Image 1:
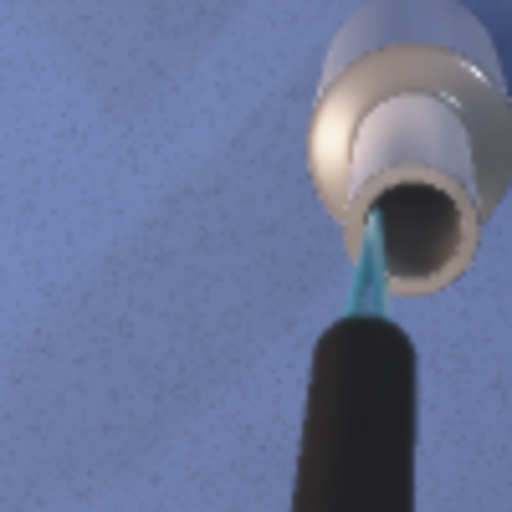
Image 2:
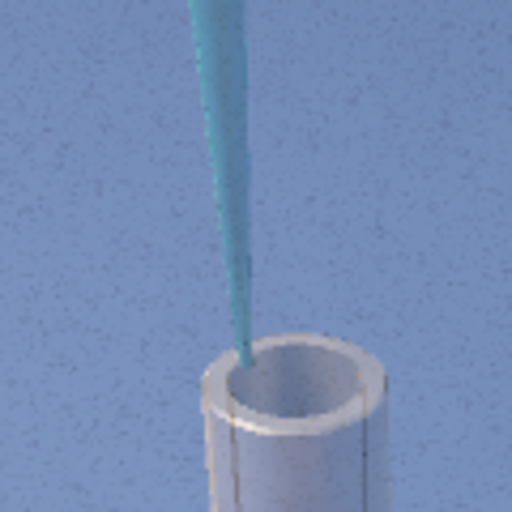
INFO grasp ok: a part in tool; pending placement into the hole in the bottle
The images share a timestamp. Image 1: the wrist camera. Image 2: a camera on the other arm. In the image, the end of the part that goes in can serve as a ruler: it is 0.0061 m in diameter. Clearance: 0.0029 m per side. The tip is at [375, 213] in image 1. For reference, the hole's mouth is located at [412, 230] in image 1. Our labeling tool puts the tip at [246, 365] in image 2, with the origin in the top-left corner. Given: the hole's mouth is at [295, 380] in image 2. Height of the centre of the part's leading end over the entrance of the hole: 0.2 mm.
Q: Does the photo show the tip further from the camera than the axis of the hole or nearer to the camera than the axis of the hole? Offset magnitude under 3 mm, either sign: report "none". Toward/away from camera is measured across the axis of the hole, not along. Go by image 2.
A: none

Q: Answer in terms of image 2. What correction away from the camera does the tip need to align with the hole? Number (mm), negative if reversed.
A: -2.4

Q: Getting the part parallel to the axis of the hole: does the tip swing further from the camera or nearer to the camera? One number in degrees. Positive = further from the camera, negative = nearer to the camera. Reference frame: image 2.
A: -4

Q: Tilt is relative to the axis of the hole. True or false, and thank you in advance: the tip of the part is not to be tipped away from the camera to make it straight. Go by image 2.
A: True
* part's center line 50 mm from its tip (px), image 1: [365, 350]
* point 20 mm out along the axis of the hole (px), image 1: [412, 268]
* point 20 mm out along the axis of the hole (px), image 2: [284, 168]
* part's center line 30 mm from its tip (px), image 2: [221, 50]
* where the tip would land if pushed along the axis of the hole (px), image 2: [246, 367]
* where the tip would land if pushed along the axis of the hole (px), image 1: [376, 212]
